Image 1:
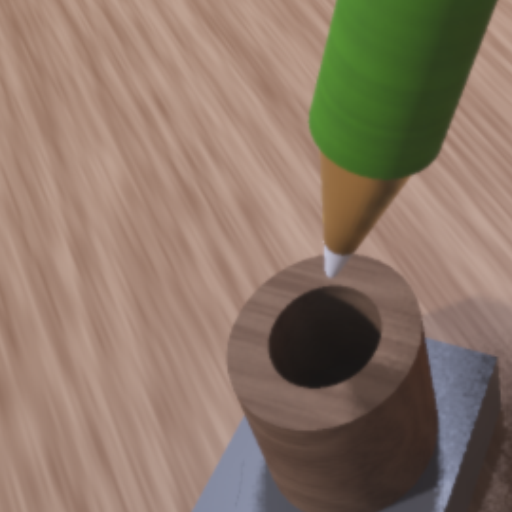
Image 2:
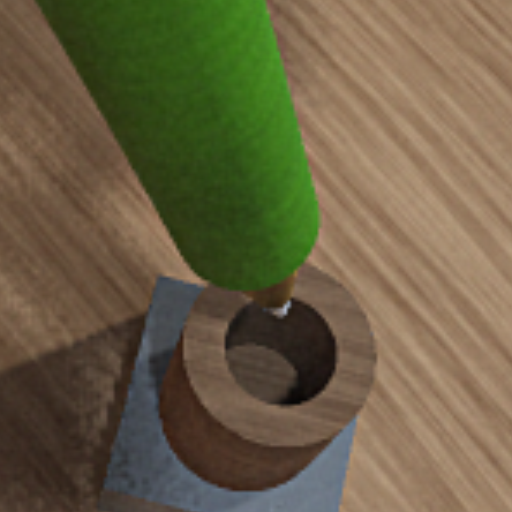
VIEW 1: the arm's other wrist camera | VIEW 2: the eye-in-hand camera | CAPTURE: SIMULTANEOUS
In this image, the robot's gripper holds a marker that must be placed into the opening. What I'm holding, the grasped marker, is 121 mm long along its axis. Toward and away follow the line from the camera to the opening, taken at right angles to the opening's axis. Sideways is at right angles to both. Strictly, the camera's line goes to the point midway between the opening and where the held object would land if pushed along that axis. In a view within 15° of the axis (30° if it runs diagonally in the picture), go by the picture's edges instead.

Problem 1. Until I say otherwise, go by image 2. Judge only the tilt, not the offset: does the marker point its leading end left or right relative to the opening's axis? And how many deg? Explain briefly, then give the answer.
Leading end at (280, 310)
50 mm back along its center line: (217, 149)
If it were straight, that would be at (381, 133)
The difference has a component of 158.9 px left
At about 9.82 px/mm, that's 158.9 / 9.82 = 16.2 mm
Its rear end leans asin(16.2 / 50) = 19° that way, so its leading end points right
=> 19° right

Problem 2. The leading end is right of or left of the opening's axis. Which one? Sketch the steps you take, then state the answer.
Leading end at (280, 310), opening at (281, 349)
Gap along the axis ≈ 16.3 mm
Pushed straight in, it lands at (258, 349)
Its miss has a component of 23.2 px left
Scale that way ≈ 6.56 px/mm
Offset = 23.2 / 6.56 = 3.5 mm
=> Left

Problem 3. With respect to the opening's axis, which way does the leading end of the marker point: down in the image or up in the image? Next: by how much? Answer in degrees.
1° up
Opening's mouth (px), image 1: (325, 334)
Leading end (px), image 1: (331, 272)
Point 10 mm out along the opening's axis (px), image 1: (314, 297)
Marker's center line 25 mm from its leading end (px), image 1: (366, 160)
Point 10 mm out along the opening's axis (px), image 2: (295, 326)
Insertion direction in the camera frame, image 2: [0.02, 0.29, 0.96]
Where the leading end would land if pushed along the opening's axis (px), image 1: (348, 334)

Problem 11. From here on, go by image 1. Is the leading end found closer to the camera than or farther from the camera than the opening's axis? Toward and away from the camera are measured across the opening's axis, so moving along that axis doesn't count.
Closer
